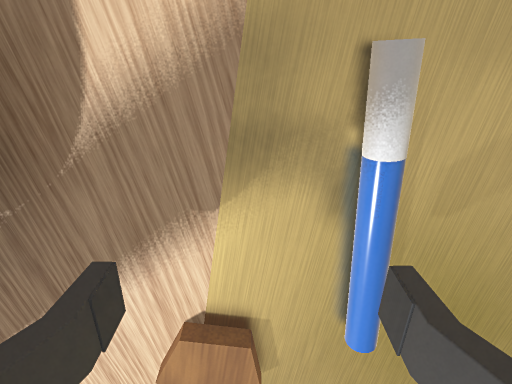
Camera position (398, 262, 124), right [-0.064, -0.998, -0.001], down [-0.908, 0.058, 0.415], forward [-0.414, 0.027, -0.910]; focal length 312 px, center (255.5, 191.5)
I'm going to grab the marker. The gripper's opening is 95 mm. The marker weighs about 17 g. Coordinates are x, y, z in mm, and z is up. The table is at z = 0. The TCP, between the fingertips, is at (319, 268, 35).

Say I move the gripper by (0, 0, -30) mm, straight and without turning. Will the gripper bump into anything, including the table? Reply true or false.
true

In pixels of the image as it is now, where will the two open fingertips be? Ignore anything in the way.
(147, 240) and (358, 243)

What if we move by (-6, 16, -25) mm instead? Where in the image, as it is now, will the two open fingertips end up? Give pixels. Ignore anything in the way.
(109, 260) and (323, 263)
